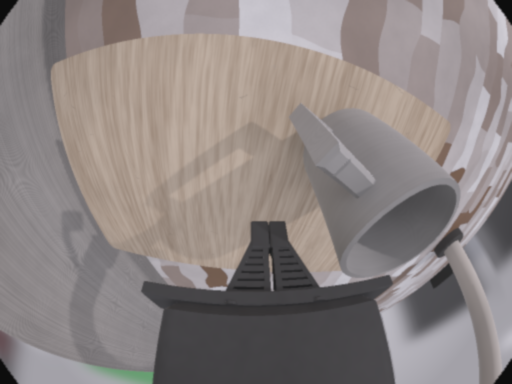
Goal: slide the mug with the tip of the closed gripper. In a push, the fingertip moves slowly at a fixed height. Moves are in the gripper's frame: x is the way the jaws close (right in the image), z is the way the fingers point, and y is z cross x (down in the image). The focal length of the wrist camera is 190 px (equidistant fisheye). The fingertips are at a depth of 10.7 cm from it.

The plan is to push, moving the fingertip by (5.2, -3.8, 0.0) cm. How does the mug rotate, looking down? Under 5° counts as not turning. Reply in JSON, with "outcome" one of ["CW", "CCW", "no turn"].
{"outcome": "CW"}

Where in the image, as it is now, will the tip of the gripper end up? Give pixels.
(371, 173)

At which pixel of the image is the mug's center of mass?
(364, 176)
